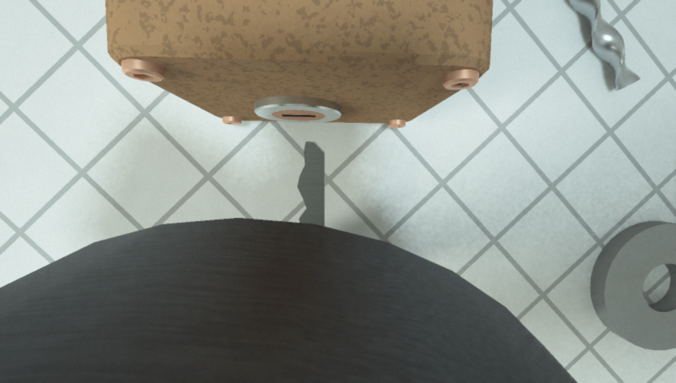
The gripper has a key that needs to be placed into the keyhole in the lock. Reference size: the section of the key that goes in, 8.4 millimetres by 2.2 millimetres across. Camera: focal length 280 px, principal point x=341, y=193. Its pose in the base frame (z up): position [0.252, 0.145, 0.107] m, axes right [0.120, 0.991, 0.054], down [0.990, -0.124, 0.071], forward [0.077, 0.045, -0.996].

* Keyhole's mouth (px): x=298, y=115
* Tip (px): x=310, y=141
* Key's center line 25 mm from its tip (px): x=311, y=221
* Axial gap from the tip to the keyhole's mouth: 7 mm
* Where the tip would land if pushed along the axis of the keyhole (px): x=310, y=118
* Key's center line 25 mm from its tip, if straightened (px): x=310, y=227
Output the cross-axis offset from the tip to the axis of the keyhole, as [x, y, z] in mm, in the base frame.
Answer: [-0.4, -2.9, 3.5]
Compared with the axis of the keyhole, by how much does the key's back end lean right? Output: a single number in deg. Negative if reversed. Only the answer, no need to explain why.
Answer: 1.2
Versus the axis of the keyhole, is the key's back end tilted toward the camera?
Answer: No
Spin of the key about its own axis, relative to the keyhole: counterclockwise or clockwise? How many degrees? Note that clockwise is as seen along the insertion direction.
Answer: Counterclockwise, 3.2 deg
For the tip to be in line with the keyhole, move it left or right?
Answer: Left
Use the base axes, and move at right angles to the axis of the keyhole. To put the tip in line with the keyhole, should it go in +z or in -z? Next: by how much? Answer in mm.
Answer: +z, 4 mm
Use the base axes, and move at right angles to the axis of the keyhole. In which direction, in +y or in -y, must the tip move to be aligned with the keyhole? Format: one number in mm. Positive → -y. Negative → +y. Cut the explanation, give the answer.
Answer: 3
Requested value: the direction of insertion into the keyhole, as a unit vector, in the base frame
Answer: [-0.99, 0.13, 0.00]
